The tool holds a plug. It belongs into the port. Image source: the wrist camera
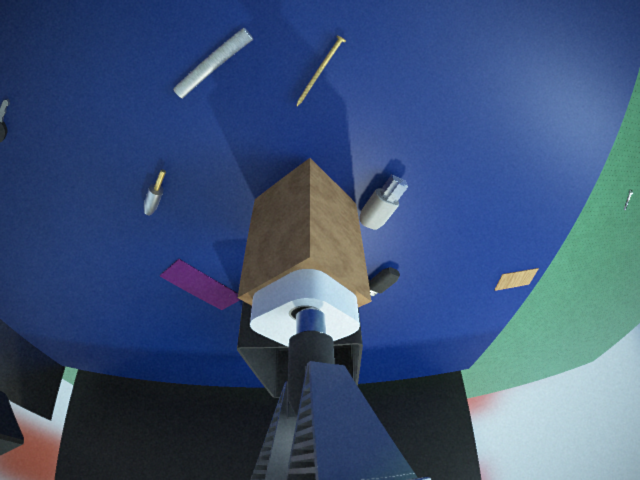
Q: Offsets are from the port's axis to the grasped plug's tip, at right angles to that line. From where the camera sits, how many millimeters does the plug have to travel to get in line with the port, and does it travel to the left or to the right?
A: 2.4 mm, to the left

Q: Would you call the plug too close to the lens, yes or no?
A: Yes

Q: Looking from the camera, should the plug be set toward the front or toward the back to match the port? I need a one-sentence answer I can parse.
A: It should be set toward the back.
